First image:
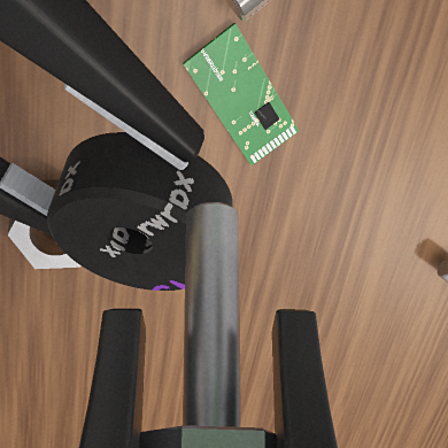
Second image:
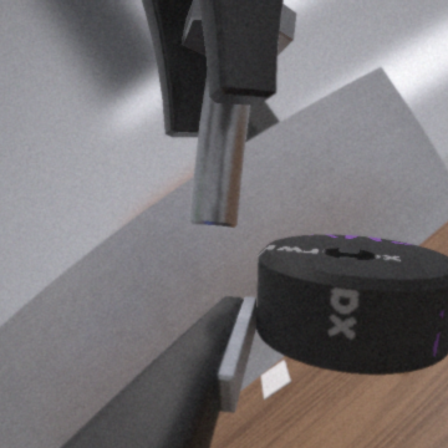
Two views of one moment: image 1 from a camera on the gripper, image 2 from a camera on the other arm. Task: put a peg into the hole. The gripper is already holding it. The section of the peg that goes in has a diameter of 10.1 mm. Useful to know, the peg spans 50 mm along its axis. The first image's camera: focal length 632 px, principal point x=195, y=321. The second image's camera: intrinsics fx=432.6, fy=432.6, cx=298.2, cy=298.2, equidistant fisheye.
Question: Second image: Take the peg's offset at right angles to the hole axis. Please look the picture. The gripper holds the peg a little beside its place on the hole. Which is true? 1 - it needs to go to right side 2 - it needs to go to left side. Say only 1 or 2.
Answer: 1
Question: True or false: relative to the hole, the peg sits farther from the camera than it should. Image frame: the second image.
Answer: True
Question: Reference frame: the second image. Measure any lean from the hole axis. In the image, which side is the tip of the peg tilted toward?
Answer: Left
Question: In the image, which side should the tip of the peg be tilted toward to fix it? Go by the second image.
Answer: Right
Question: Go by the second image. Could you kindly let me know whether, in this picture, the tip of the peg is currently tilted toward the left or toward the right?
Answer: The tip is tilted toward the left.
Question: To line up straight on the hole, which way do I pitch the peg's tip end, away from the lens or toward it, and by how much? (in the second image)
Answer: Away from the lens, 14°
